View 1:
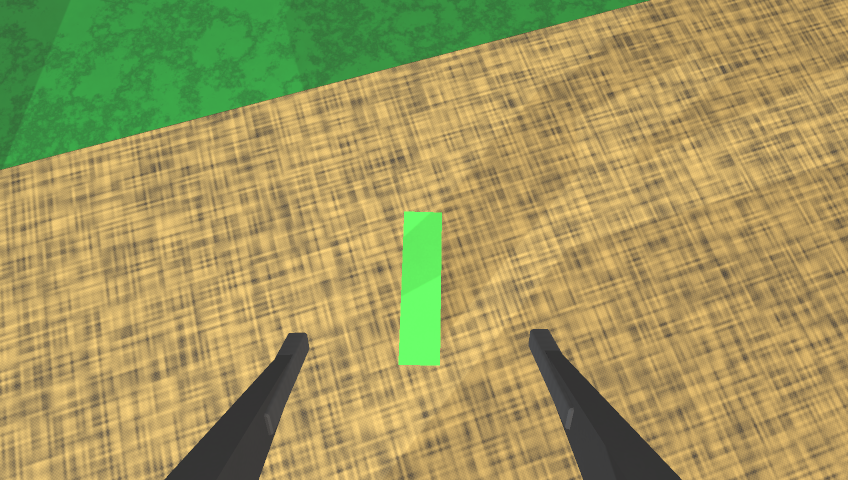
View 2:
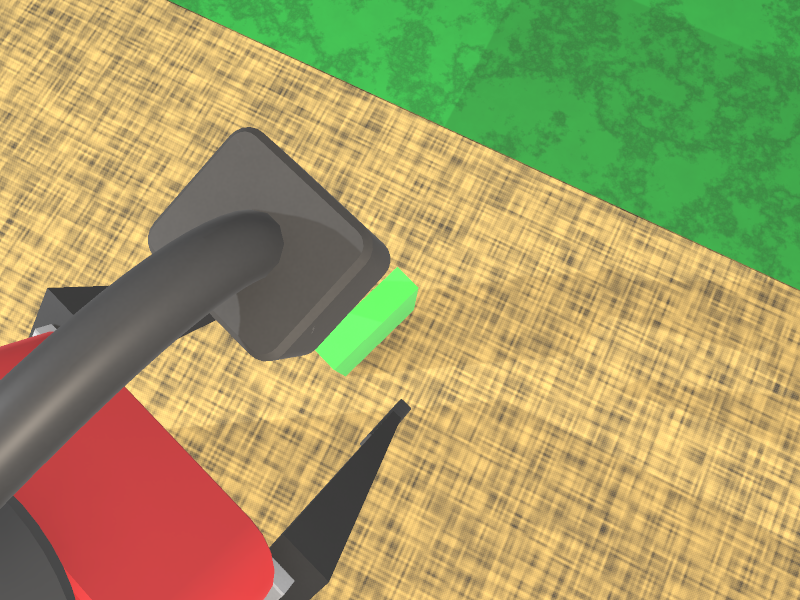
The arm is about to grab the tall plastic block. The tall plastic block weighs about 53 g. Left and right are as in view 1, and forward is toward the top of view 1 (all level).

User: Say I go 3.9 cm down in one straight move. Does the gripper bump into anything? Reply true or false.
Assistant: false
